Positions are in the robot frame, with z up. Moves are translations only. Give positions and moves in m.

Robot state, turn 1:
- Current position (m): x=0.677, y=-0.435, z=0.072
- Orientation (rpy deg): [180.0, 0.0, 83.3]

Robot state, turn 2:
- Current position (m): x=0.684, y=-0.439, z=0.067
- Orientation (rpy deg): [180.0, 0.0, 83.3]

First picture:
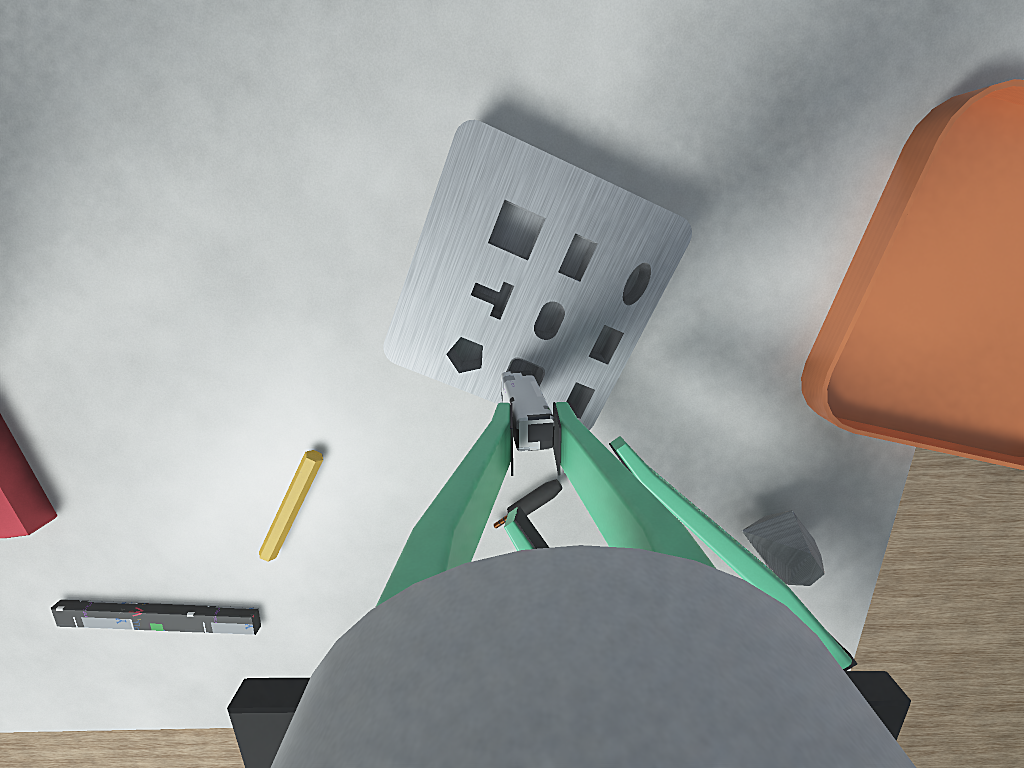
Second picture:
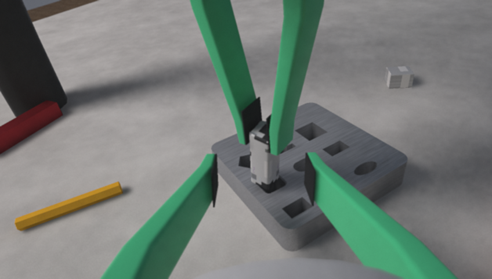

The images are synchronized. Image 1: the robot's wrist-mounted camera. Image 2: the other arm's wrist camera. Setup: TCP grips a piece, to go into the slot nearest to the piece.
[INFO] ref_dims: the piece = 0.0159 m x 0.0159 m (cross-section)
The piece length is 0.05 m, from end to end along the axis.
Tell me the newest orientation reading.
[180.0, 0.0, 83.3]
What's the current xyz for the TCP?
x=0.684, y=-0.439, z=0.067
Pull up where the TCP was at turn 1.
x=0.677, y=-0.435, z=0.072
